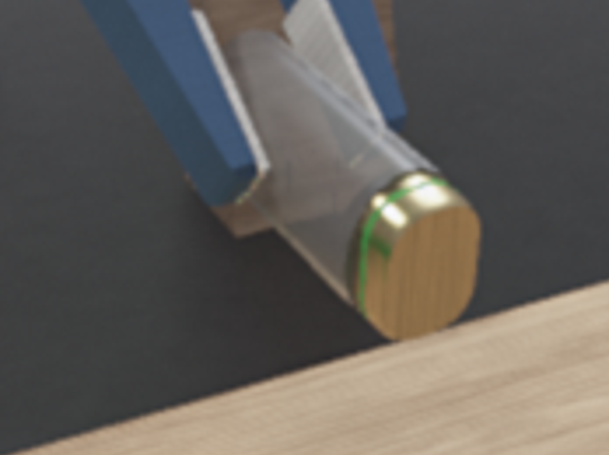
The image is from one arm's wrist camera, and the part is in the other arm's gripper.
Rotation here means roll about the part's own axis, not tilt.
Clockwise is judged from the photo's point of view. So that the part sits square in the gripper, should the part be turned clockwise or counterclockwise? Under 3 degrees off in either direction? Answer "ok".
ok
